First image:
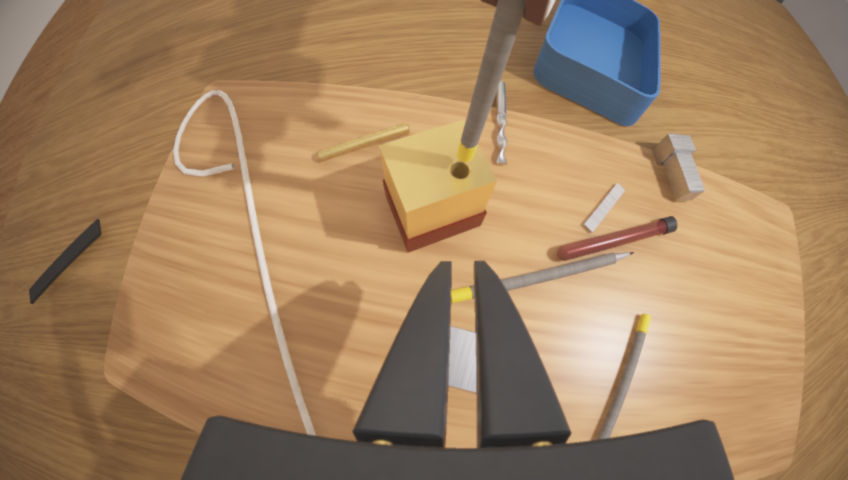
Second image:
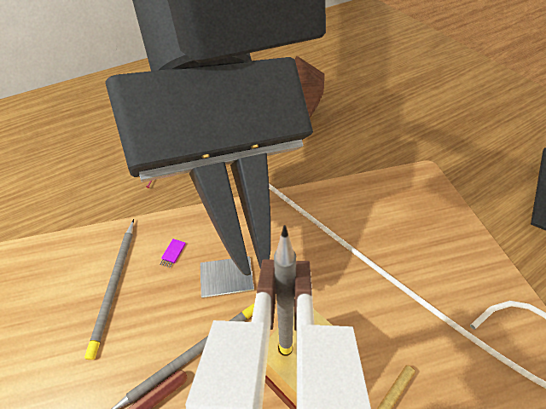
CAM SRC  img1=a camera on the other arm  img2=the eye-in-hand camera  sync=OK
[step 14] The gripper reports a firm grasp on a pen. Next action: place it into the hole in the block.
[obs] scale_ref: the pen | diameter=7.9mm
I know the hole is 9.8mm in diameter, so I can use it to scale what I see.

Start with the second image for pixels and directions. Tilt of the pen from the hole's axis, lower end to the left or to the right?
right

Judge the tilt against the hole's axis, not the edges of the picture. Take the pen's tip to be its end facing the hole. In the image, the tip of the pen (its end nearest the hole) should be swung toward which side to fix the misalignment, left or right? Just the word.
left

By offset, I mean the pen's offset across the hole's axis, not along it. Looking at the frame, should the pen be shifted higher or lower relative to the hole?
Higher

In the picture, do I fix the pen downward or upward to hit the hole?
Fix it upward in the picture.

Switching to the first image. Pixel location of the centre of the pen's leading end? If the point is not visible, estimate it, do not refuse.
[464, 156]

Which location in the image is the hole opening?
[459, 169]

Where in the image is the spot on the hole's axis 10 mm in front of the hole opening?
[462, 159]

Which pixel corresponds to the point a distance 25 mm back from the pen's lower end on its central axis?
[474, 126]

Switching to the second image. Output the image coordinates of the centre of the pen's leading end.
[285, 348]

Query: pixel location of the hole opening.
[285, 347]

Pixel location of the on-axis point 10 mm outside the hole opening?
[286, 343]

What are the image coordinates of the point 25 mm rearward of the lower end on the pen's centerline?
[285, 335]

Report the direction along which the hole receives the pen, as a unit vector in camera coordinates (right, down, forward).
[-0.01, 0.61, 0.79]

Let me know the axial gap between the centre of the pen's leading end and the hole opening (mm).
9.1 mm

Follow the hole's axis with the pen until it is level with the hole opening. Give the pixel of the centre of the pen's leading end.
[285, 351]

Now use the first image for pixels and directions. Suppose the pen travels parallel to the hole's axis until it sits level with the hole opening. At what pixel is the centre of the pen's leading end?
[462, 165]
